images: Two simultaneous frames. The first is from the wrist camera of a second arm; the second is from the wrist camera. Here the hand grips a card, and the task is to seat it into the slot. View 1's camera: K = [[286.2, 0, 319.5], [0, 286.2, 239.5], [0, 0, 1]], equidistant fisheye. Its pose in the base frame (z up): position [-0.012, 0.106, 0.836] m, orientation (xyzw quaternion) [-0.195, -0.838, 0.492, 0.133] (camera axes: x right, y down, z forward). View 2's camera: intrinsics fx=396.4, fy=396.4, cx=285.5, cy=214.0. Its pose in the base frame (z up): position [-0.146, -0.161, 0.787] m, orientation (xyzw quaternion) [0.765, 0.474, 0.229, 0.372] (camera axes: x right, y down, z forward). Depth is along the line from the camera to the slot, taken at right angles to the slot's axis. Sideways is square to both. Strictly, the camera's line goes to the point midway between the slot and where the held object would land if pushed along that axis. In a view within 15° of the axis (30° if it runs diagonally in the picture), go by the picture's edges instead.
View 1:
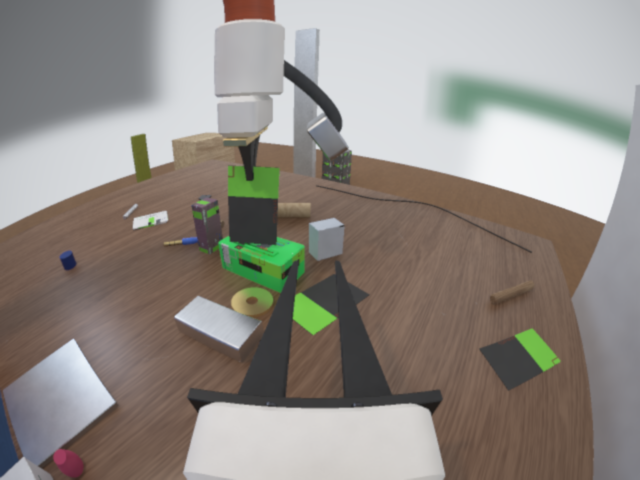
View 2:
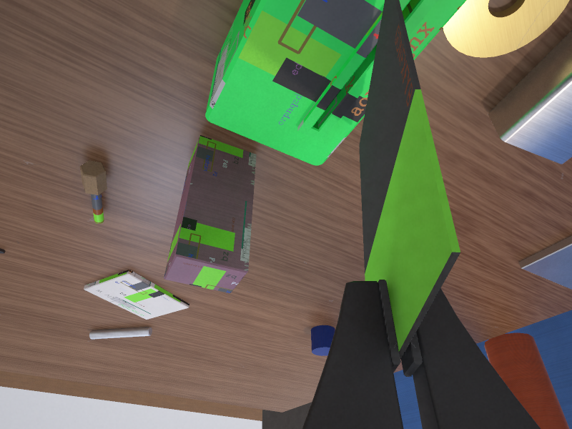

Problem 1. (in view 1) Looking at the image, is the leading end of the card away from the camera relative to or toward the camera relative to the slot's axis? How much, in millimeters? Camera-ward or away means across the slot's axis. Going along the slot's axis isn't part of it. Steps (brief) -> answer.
View 1: tip at (252, 243), slot at (253, 245)
View 2: tip at (373, 74), slot at (364, 66)
Let g be the gap along the axis, d the offset away from view 1's camera, and s the offset to the right in view 1
s ≈ -0.5 mm
In view 1 it looks 2.5 mm out along the axis: 0.87 g + 0.49 d = 2.5
In view 2 it looks 2.0 mm across the axis (right is positive): -0.99 d + 0.1 s = 2.0
Solving: g = 4.0 mm, d = -2.1 mm
Answer: 2.1 mm toward
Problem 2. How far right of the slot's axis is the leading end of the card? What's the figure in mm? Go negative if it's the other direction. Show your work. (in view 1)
Tip at (252, 243), slot at (253, 245)
Gap along the axis ≈ 4.1 mm
Pushed straight in, it lands at (253, 246)
Its miss has a component of 0.5 px left
Scale that way ≈ 0.88 px/mm
Offset = 0.5 / 0.88 = 0.6 mm
Answer: -0.6
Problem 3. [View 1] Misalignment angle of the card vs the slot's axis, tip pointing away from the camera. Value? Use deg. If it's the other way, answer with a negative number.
-4
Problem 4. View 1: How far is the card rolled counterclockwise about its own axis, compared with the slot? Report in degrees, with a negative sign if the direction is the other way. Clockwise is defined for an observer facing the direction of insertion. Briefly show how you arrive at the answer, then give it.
Across its tip, its midline runs from (230, 241) to (275, 245)
Matched to the slot, that would run from (236, 237) to (270, 249)
So it's rolled about 29° counterclockwise
Answer: 29
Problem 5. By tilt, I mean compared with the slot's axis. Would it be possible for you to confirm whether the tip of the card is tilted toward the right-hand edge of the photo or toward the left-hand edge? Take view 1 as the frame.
It is tilted toward the left-hand edge.
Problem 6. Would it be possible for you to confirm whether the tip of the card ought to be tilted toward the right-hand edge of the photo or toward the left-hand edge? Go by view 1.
It ought to be tilted toward the right-hand edge.
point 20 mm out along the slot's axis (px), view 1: (251, 229)
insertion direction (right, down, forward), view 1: [-0.03, 0.88, 0.48]
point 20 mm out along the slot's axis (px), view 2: (373, 107)
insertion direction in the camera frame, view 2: [0.00, -0.79, 0.62]
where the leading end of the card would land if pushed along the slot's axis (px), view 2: (371, 66)
